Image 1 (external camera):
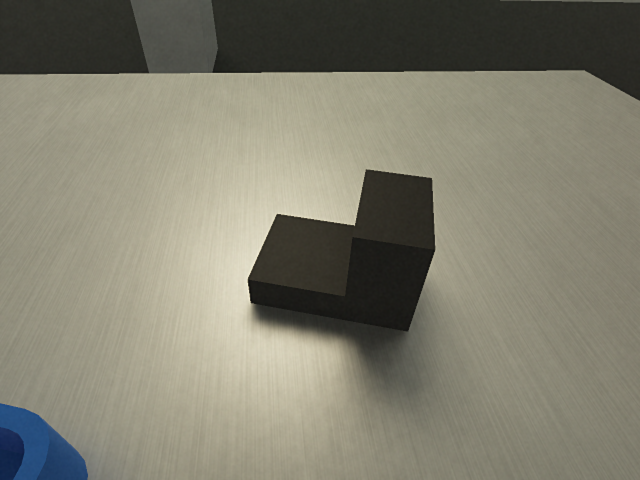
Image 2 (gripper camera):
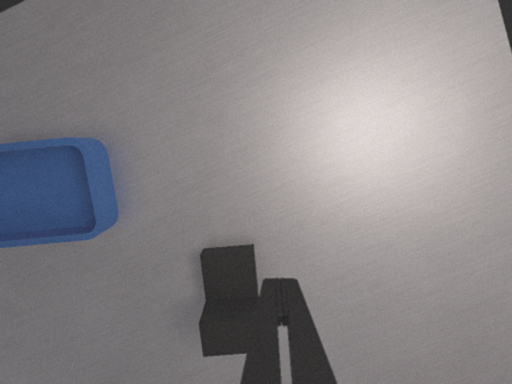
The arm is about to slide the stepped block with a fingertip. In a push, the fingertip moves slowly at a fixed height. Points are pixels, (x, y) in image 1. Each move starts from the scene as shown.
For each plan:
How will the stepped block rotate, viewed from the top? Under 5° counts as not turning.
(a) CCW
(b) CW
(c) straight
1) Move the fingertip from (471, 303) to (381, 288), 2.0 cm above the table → b
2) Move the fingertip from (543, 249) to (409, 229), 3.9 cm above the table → c
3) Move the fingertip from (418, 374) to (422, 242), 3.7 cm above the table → a
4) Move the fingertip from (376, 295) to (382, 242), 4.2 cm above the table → a
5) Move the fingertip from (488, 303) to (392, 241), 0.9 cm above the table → a
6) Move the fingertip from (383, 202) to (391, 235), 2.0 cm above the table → b
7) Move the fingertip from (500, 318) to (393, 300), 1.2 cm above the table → b
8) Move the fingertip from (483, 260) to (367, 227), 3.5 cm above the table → c
